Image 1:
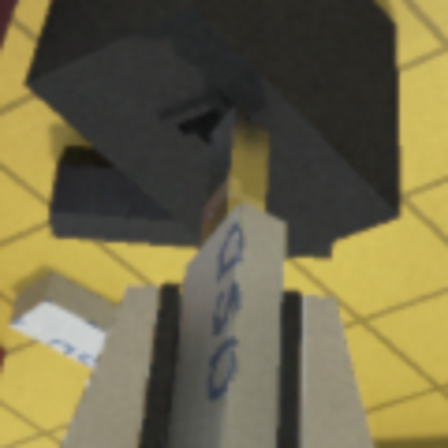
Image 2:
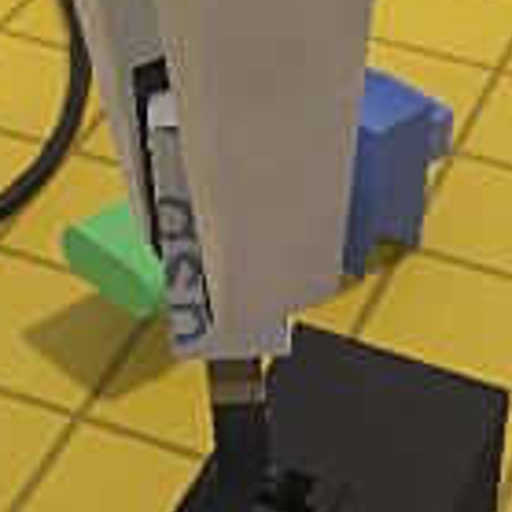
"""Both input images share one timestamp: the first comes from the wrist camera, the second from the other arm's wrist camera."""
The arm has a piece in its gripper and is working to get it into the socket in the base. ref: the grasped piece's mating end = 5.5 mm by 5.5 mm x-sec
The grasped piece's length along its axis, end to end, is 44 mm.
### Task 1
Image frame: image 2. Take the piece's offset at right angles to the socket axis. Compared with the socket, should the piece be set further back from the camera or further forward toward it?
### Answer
Further forward
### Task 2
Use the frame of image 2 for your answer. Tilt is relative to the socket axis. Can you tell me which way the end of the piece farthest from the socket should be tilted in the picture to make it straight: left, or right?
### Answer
Right
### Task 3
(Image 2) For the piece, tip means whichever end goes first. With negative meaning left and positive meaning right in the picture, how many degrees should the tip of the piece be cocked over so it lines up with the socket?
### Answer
-7.7°
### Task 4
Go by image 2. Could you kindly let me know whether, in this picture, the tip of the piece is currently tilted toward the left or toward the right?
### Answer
The tip is tilted toward the right.
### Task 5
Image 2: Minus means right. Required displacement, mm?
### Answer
-4.9 mm
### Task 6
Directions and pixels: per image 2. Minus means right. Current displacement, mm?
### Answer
4.9 mm
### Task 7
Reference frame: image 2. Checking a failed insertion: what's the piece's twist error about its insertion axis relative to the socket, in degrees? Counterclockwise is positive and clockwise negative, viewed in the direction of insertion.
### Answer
22.7°
